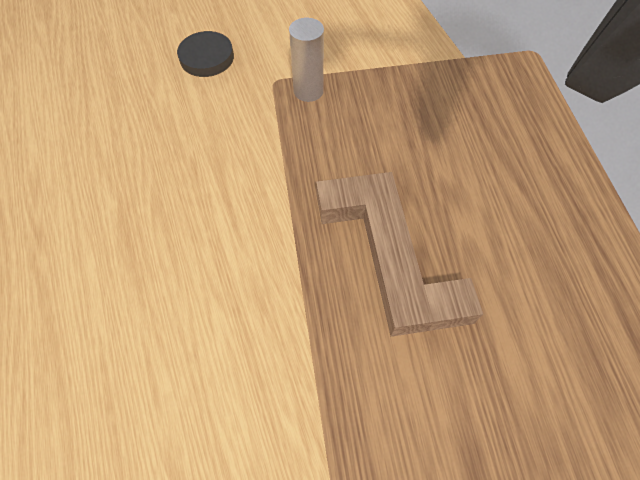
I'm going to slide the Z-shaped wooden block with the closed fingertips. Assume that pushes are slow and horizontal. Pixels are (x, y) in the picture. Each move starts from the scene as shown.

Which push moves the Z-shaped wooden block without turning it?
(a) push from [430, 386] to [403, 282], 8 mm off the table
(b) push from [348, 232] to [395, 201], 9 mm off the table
(a)
